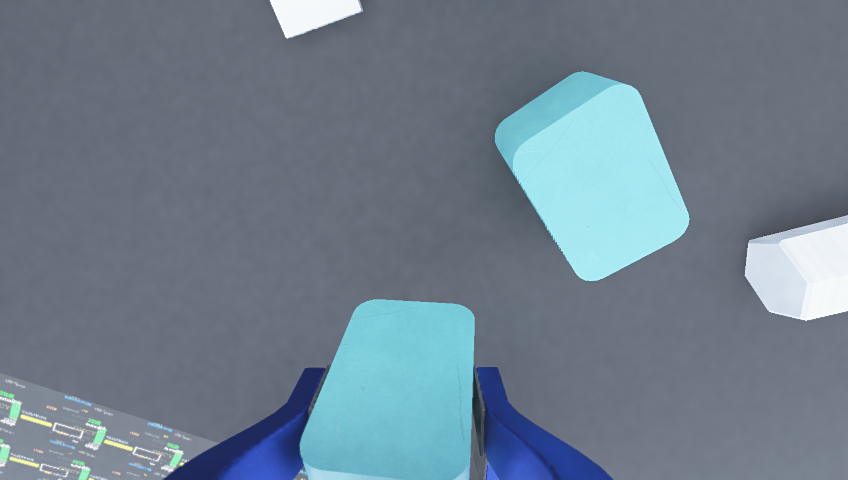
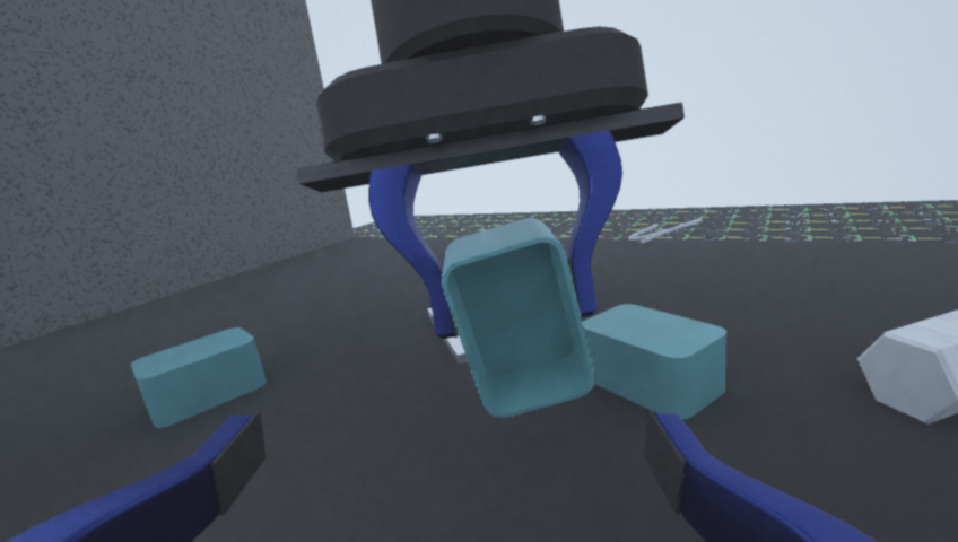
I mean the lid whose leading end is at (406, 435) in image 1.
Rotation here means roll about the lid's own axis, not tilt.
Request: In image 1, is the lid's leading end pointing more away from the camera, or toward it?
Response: Away
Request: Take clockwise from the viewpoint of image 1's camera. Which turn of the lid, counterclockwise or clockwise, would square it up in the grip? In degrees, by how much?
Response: Counterclockwise, 7°
